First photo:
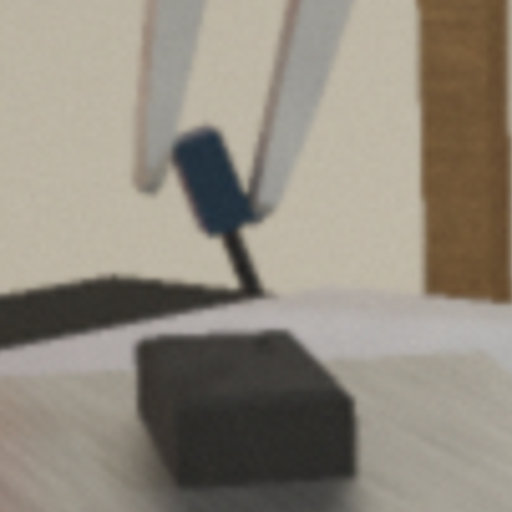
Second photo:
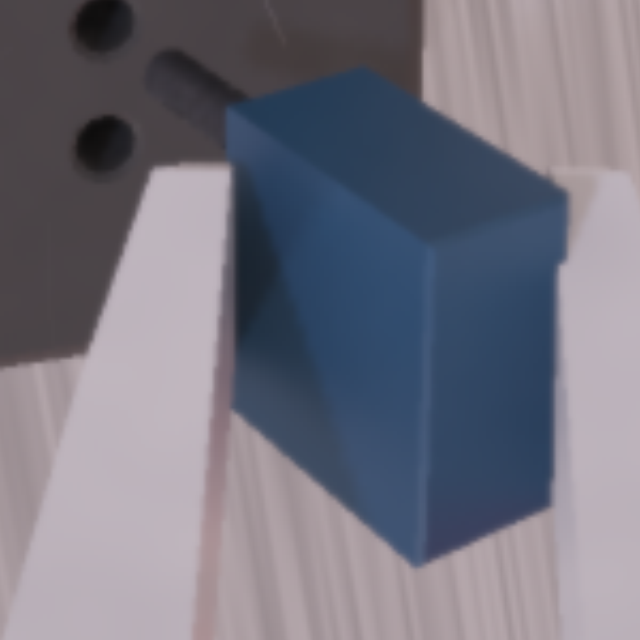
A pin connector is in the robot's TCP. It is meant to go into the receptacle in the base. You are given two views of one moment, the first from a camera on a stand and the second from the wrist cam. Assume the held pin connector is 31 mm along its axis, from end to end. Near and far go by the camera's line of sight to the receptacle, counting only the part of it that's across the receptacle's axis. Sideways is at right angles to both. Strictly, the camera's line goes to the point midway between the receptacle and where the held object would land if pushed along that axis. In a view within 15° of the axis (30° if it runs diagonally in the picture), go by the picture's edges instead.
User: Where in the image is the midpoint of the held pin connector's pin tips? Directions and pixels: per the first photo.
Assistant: (253, 291)

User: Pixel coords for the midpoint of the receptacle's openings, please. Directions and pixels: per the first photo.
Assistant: (262, 346)

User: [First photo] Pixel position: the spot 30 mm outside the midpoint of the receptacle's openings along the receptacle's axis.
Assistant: (255, 186)

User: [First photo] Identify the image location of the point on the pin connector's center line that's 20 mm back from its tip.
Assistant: (213, 190)

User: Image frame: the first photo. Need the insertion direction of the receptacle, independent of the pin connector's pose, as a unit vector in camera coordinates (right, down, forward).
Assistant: [-0.01, 0.97, 0.25]

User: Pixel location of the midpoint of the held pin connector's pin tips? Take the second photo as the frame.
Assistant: (165, 137)

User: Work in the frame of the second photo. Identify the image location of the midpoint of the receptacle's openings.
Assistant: (106, 87)

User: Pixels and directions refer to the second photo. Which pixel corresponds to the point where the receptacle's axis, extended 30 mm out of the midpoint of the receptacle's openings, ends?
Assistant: (223, 318)

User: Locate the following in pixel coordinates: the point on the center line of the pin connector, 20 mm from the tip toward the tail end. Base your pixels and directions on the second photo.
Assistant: (365, 284)

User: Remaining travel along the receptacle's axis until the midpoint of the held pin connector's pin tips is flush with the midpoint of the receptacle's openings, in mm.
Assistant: 11 mm

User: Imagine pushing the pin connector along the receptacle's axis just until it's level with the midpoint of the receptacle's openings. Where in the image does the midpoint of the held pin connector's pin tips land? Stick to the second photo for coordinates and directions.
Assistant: (128, 68)

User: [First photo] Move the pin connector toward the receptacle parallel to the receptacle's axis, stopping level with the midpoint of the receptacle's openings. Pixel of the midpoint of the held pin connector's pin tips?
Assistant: (255, 347)

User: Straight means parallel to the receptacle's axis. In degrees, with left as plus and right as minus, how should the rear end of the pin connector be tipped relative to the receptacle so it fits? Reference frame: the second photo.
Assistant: +16.0°

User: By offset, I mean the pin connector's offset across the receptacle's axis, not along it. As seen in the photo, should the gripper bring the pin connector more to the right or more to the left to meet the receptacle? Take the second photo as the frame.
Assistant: It should bring it more to the left.

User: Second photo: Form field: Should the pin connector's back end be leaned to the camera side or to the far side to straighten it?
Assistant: The back end should be leaned 9.9° to the camera side.

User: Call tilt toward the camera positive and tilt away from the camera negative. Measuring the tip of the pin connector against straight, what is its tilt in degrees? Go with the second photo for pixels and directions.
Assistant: +9.9°

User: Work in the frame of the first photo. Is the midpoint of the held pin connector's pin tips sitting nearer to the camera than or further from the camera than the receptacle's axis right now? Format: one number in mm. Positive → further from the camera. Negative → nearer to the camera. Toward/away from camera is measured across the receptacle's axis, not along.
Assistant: -1

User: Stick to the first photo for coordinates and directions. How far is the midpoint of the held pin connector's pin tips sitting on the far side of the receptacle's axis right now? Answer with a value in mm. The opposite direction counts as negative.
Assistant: -1
